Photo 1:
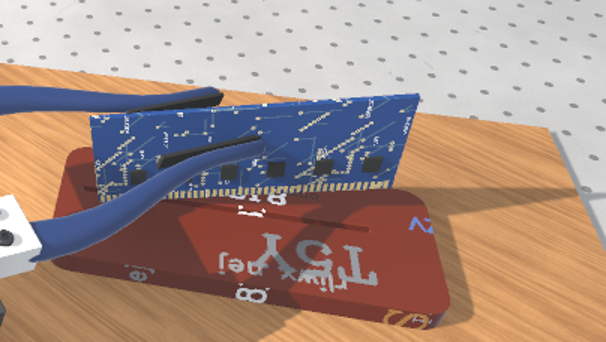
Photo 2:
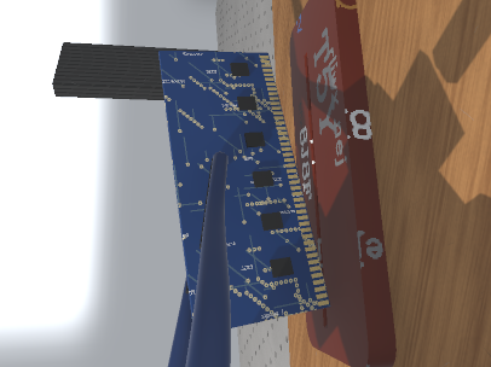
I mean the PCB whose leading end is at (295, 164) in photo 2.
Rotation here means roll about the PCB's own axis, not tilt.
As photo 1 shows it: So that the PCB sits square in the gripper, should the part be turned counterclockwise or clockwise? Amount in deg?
counterclockwise, 27°

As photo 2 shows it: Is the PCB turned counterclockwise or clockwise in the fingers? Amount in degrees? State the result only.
clockwise, 27°

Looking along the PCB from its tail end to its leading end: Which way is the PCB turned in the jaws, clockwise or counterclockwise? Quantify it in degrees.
clockwise, 27°
